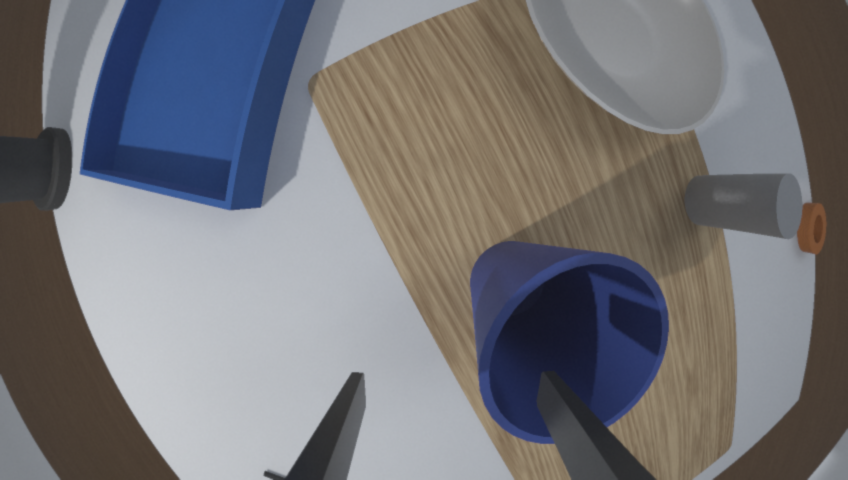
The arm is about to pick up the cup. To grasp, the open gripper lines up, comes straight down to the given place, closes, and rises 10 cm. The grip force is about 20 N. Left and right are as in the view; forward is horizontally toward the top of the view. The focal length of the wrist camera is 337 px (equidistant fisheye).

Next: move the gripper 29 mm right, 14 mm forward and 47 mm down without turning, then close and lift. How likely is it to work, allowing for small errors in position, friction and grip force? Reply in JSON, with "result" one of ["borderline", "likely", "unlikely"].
{"result": "likely"}

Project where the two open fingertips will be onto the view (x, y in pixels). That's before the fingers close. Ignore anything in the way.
[446, 306] and [569, 304]

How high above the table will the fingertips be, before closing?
65 mm

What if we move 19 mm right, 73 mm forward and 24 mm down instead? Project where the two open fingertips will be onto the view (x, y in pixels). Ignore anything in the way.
[423, 164] and [577, 171]

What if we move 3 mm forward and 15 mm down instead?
[371, 359] and [528, 359]
